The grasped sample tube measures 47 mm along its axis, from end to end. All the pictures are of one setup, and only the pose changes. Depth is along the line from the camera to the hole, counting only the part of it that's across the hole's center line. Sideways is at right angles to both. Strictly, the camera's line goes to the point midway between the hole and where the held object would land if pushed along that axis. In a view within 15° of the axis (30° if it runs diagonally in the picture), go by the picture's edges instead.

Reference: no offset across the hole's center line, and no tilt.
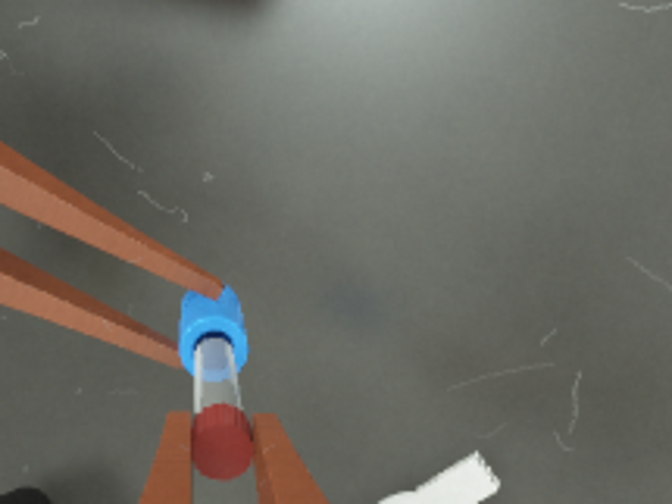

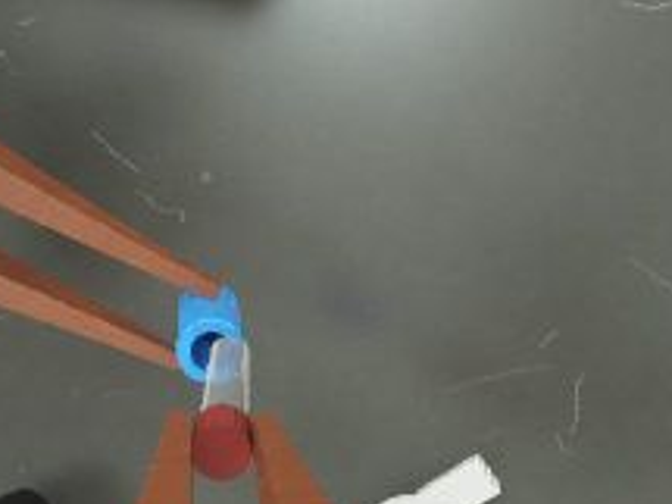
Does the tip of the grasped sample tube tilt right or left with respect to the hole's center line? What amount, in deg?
right, 4 degrees
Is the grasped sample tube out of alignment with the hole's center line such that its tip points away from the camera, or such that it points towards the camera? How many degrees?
0 degrees
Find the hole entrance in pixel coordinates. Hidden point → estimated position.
(211, 352)
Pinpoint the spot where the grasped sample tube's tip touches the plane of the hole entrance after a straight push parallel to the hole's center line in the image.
(229, 351)
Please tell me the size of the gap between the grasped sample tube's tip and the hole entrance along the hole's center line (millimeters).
0.4 mm

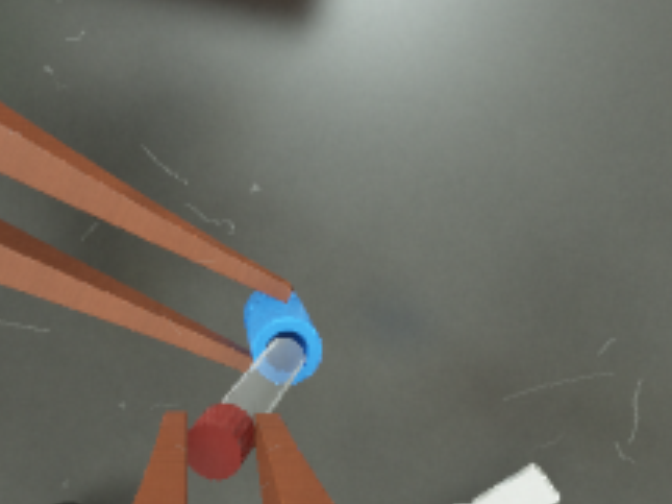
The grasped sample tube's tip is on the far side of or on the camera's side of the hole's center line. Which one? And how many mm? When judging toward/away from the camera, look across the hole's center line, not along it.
camera's side, 0.1 mm
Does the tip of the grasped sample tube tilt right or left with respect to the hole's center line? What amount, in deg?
right, 21 degrees
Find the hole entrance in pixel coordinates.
(287, 352)
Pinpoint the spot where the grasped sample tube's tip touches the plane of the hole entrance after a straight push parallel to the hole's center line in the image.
(285, 352)
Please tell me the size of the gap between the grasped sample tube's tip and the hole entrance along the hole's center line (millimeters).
2.0 mm

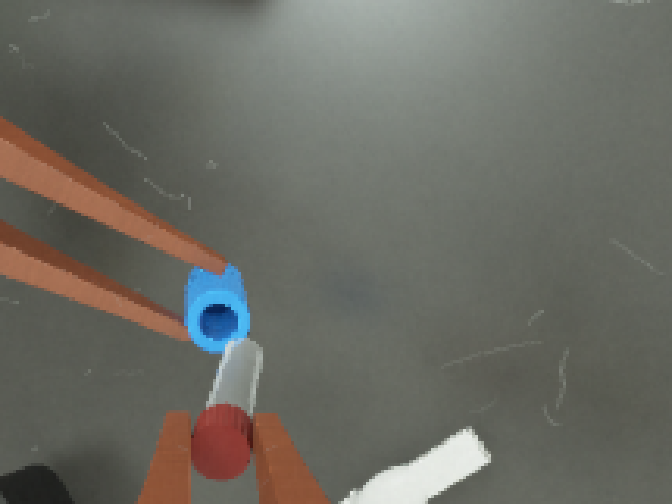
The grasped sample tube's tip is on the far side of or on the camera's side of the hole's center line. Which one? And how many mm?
far side, 2.8 mm
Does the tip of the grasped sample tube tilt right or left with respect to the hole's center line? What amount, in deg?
right, 8 degrees
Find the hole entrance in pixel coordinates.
(218, 322)
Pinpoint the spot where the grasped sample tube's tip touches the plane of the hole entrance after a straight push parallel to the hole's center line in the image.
(239, 331)
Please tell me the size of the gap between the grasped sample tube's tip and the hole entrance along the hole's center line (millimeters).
16.1 mm

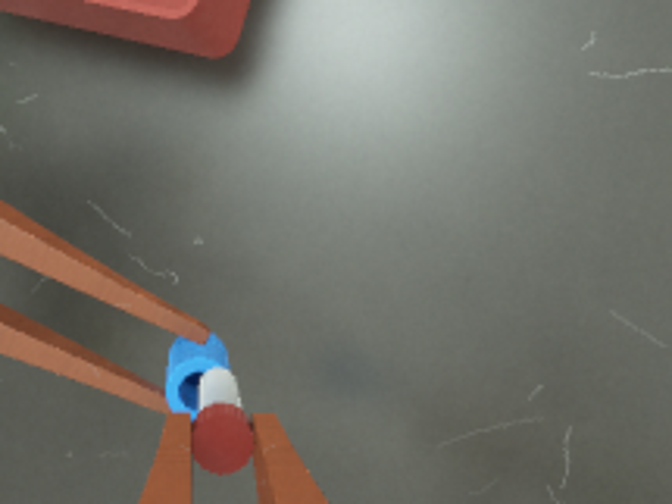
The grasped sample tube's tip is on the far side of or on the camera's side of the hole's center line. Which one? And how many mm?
camera's side, 1.2 mm
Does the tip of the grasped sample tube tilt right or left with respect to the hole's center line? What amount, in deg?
right, 1 degree
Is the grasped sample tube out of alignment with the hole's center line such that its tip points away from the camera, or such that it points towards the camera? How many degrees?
away, 4 degrees
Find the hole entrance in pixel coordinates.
(199, 392)
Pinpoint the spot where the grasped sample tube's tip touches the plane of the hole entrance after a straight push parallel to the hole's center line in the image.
(218, 385)
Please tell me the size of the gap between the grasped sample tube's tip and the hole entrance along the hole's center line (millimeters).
0.4 mm

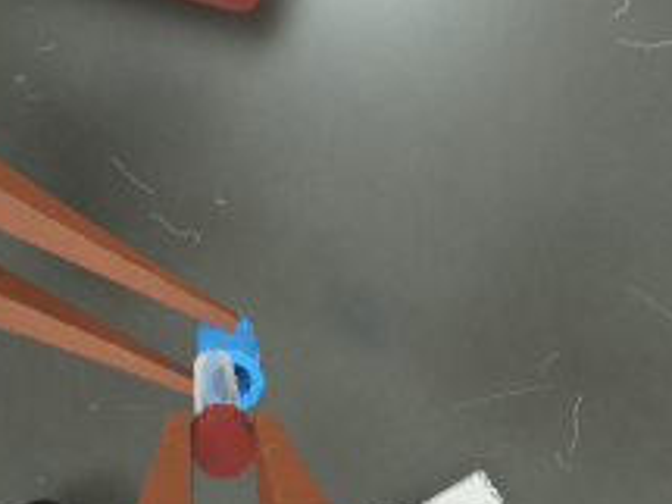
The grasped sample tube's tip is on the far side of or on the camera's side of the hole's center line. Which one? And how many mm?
camera's side, 7.6 mm
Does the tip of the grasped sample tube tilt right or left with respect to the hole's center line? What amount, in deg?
left, 1 degree
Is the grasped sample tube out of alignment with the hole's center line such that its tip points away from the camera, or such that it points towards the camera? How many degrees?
away, 4 degrees
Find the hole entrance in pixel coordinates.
(231, 382)
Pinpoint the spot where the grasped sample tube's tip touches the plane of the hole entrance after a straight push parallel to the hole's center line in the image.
(212, 353)
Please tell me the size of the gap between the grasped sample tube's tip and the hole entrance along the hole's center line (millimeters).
8.2 mm

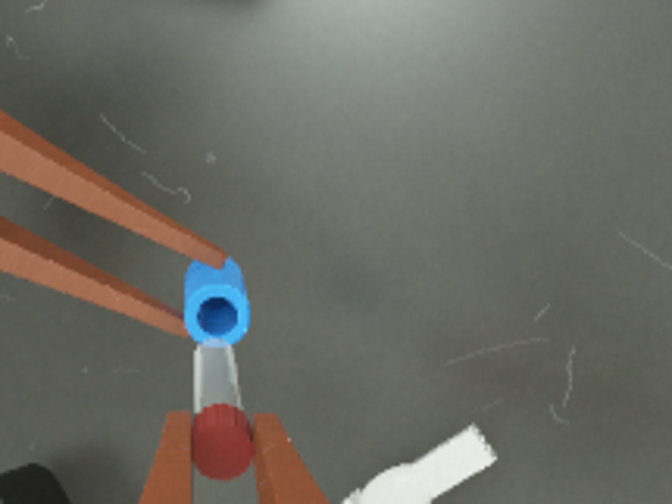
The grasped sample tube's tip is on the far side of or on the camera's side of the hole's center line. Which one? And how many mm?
far side, 4.8 mm
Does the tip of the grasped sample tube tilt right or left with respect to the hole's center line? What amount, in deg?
0 degrees
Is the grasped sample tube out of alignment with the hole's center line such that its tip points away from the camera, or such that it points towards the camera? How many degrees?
0 degrees
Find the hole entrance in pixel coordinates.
(217, 317)
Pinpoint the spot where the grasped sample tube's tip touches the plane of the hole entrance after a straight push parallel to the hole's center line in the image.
(212, 338)
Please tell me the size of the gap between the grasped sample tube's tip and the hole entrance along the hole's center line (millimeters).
10.9 mm

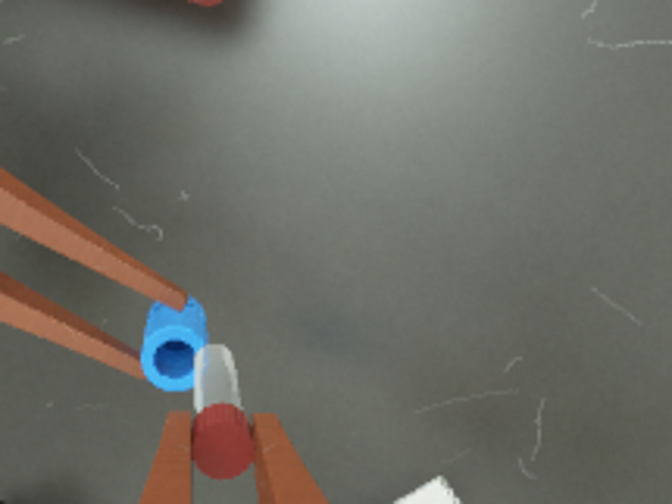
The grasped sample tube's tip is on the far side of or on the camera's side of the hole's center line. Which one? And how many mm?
camera's side, 0.4 mm
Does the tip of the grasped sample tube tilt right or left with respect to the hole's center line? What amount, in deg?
0 degrees
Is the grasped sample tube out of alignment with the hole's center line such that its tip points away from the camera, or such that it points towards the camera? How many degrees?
0 degrees
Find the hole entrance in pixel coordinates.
(175, 360)
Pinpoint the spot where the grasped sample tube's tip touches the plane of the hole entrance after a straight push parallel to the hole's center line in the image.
(213, 357)
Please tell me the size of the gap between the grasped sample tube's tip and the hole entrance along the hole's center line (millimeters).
2.6 mm
